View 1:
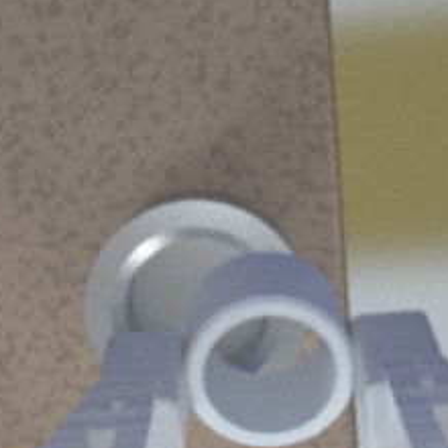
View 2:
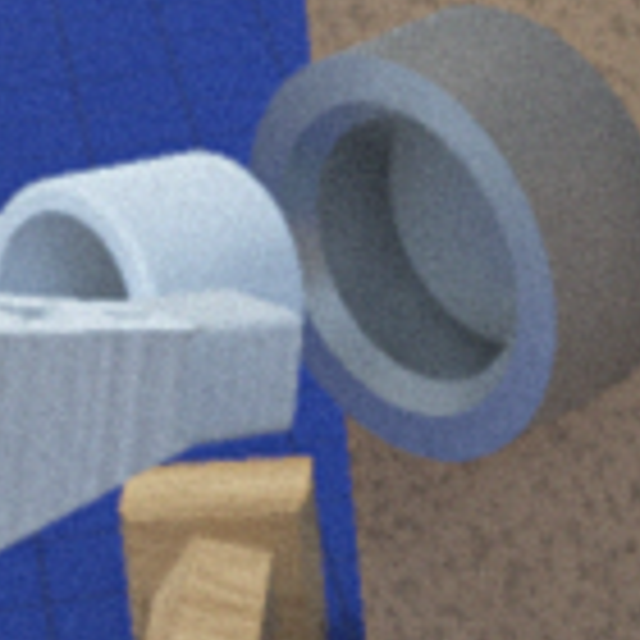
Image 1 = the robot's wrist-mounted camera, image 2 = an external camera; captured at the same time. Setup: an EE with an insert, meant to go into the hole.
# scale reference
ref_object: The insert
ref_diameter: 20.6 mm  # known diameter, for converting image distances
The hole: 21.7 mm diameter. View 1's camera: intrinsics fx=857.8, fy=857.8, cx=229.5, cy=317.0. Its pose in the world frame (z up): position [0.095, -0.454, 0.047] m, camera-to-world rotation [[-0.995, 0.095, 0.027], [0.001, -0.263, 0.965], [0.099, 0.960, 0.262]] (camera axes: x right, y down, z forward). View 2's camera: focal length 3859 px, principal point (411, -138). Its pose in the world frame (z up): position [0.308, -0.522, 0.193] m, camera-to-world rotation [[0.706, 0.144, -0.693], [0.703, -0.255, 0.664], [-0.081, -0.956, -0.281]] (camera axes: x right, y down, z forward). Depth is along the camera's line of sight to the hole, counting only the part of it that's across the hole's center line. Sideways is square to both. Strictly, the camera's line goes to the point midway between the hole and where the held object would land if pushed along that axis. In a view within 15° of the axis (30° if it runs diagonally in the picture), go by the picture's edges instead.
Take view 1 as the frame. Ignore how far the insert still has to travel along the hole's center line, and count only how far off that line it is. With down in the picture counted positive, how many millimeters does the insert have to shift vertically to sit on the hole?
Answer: 2 mm
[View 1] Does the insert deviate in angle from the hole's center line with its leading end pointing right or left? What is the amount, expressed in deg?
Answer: Left, 2 degrees
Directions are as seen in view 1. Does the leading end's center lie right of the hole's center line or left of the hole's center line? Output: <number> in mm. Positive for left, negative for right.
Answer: -10
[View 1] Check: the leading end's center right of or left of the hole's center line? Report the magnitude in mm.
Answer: Right, 10 mm
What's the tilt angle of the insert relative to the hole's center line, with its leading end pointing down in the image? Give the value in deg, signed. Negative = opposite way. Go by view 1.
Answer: -10
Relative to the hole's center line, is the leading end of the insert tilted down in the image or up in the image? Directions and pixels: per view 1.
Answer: Up
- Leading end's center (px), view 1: (264, 322)
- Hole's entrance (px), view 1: (196, 313)
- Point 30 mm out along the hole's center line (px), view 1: (182, 381)
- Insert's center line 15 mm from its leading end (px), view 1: (270, 376)
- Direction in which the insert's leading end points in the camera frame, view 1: [-0.01, -0.43, 0.90]
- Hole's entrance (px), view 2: (396, 259)
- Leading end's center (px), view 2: (212, 284)
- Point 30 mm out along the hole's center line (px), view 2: (109, 394)
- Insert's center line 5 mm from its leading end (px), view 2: (164, 295)
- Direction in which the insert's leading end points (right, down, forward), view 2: [0.70, -0.09, 0.71]
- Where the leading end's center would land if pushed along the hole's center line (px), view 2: (308, 240)
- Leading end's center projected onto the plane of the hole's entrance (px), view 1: (263, 302)
